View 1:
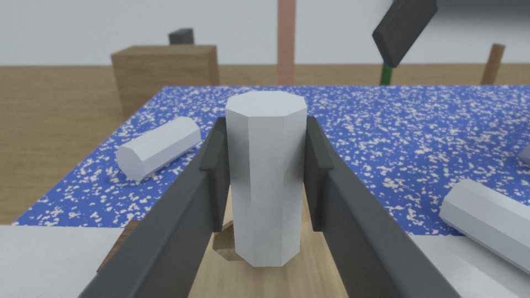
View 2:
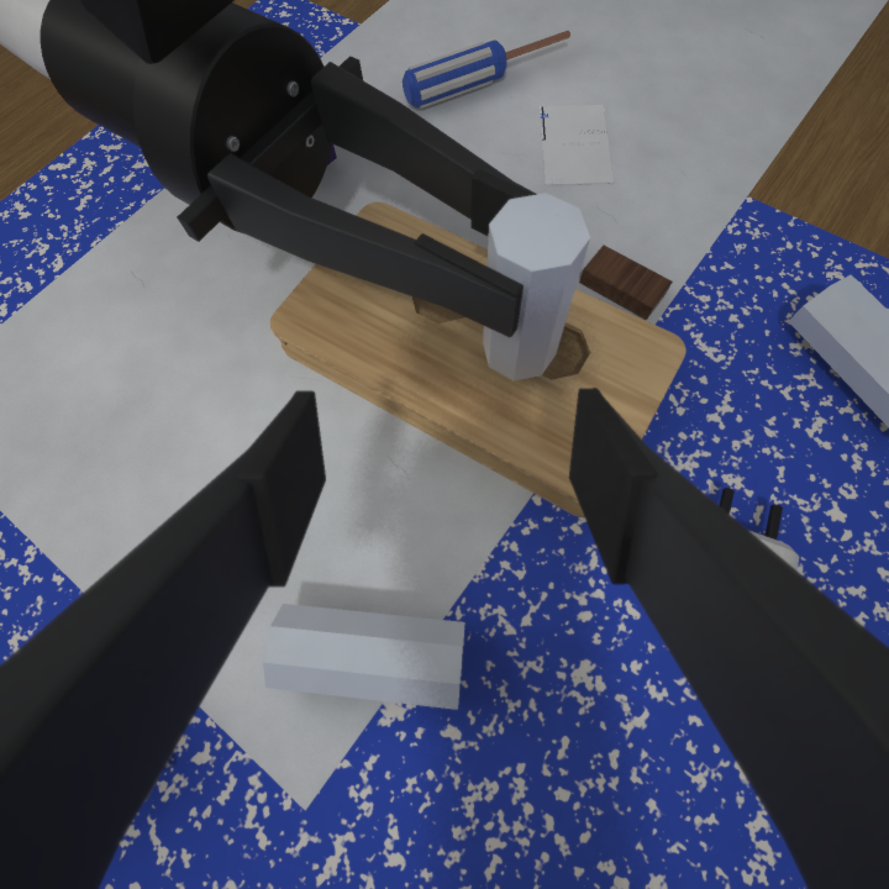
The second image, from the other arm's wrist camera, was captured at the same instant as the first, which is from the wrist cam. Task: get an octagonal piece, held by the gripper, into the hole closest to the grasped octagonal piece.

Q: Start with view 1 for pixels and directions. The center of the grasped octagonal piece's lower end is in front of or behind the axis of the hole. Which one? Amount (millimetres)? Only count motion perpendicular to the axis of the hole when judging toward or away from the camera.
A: In front, 11.6 mm

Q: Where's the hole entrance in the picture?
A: (241, 238)

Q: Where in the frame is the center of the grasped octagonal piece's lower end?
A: (267, 242)

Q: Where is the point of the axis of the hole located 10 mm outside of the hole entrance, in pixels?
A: (240, 223)

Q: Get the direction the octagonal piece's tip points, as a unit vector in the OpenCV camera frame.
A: [0.01, 0.89, 0.45]

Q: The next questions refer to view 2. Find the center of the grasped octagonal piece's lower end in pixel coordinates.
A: (519, 348)

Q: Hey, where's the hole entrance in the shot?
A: (554, 348)

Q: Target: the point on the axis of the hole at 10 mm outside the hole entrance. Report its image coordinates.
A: (557, 335)

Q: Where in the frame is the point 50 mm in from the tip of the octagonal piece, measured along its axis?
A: (532, 270)

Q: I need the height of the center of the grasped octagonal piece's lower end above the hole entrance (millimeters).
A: 7.6 mm

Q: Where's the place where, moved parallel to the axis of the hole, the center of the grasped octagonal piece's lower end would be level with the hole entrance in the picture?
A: (517, 358)

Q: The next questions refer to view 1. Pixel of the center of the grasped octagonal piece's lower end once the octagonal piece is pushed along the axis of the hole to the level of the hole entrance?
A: (267, 254)

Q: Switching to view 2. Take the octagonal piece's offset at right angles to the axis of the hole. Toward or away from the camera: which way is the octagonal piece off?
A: Toward the camera

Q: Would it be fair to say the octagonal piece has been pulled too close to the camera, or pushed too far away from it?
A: pulled

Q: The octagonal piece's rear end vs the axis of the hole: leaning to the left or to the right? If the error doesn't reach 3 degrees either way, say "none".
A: none

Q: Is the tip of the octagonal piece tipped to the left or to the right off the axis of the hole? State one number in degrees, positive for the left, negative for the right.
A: 0
